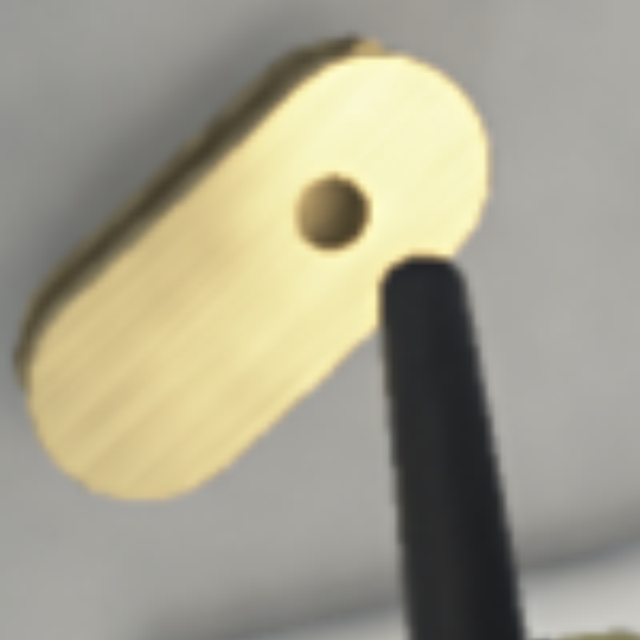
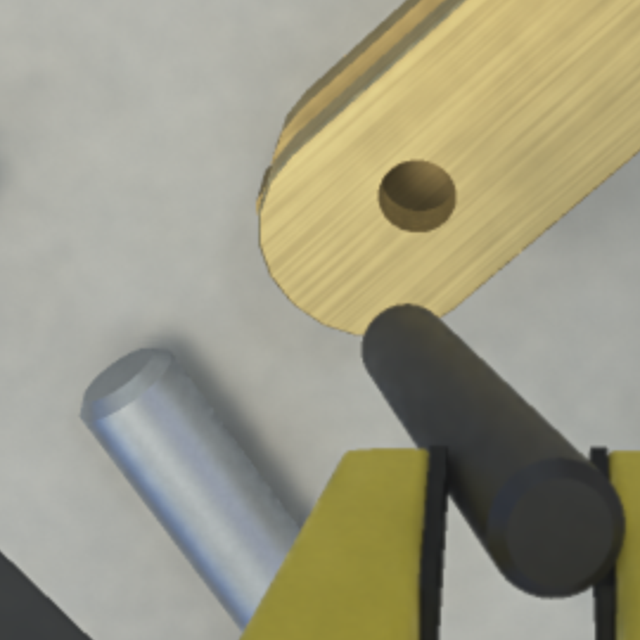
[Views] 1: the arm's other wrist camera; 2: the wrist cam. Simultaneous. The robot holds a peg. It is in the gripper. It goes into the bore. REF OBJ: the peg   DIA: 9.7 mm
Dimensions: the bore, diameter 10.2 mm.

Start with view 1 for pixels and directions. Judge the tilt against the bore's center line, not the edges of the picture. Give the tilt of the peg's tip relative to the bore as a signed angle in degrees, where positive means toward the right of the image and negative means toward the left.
+10°
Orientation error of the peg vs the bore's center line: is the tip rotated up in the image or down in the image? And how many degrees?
18° up
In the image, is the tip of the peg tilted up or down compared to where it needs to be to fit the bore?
up
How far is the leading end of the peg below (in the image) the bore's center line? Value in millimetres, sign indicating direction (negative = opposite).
+0.6
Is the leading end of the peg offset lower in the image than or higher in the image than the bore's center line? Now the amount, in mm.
0.6 mm lower
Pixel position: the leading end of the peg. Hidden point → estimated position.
(421, 287)
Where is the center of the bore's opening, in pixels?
(332, 213)
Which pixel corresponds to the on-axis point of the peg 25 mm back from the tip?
(439, 418)
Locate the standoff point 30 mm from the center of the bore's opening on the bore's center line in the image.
(389, 257)
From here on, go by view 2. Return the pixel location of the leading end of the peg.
(404, 346)
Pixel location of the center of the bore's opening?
(417, 196)
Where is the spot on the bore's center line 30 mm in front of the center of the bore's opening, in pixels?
(409, 297)
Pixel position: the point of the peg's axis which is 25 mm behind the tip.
(437, 386)
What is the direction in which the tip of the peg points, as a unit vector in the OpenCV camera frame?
[-0.17, -0.03, 0.98]
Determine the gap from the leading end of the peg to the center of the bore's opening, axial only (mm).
43.8
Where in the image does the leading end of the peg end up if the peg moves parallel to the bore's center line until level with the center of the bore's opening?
(417, 192)
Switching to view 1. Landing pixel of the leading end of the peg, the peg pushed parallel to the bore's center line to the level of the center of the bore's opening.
(332, 218)
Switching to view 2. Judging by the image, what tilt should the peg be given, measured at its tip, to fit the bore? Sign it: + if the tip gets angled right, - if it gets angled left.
8°
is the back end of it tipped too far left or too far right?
right
